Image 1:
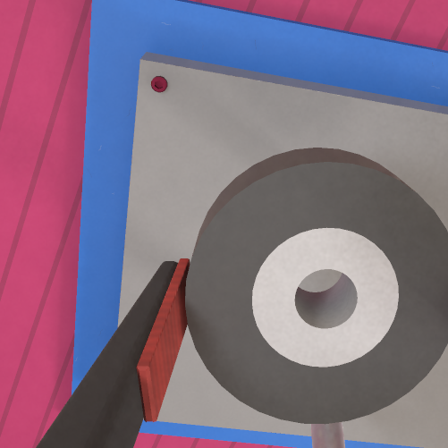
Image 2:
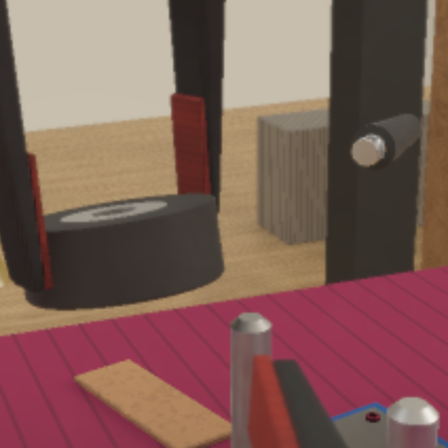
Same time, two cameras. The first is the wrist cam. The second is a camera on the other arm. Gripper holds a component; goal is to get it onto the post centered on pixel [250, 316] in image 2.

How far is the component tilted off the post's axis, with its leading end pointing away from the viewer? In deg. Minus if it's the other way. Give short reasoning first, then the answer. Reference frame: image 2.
Leading end at [125, 285]
10 mm back along its center line: [118, 242]
If it were straight, that would be at [123, 244]
The difference has a component of 2.7 px away from the viewer
At about 1.48 px/mm, that's 2.7 / 1.48 = 1.8 mm
Its tail end leans asin(1.8 / 10) = 10° that way, so its leading end points toward the viewer
Answer: -10
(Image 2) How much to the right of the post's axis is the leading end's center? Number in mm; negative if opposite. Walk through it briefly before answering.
Leading end at [125, 285], post at [250, 316]
Gap along the axis ≈ 4.8 mm
Pushed straight on, it lands at [126, 305]
Its miss has a component of 124.1 px to the left
Scale that way ≈ 4.5 px/mm
Offset = 124.1 / 4.5 = 27.6 mm
Answer: -27.6
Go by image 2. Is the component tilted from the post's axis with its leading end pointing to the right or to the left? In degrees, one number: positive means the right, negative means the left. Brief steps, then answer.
Leading end at [125, 285]
10 mm back along its center line: [118, 242]
If it were straight, that would be at [123, 244]
The difference has a component of 5.1 px to the left
At about 4.46 px/mm, that's 5.1 / 4.46 = 1.1 mm
Its tail end leans asin(1.1 / 10) = 6° that way, so its leading end points to the right
Answer: 6
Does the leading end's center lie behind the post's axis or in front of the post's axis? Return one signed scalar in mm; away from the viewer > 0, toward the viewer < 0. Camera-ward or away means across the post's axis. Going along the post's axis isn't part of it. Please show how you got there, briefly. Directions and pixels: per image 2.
Image 2: leading end at [125, 285], post at [250, 316]
Image 1: leading end at [316, 266], post at [382, 353]
Let g be the gap along the axis, d the offset away from image 2's camera, and s the offset to the right in image 2
s ≈ -27.6 mm
In image 2 it looks 6.9 mm out along the axis: 0.92 g + 0.39 d + 0.02 s = 6.9
In image 1 it looks -8.4 mm across the axis (right is positive): 0.84 d + 0.55 s = -8.4
Solving: g = 4.7 mm, d = 8.1 mm
Answer: 8.1
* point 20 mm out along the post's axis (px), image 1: [398, 421]
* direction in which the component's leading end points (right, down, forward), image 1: [-0.11, -0.23, 0.97]
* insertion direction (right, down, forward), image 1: [-0.07, -0.42, 0.90]
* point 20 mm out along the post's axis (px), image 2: [250, 229]
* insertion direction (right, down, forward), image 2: [0.06, 0.94, 0.35]
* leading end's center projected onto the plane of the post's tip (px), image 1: [314, 253]
